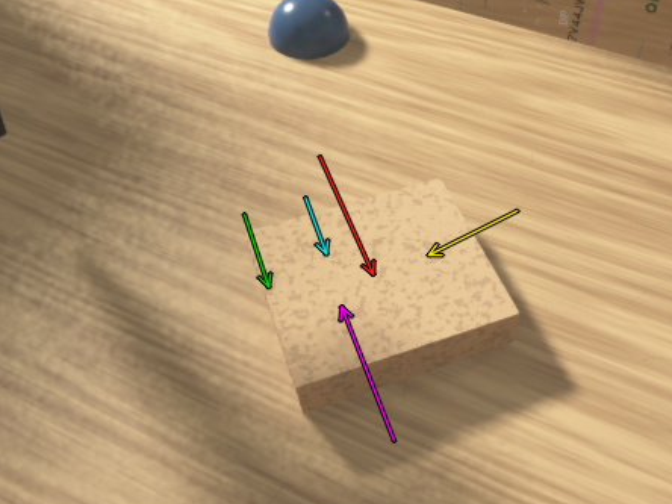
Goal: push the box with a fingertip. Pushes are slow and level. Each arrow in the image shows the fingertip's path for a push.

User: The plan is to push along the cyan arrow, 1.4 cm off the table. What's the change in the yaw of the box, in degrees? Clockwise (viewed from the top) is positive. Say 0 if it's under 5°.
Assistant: -11
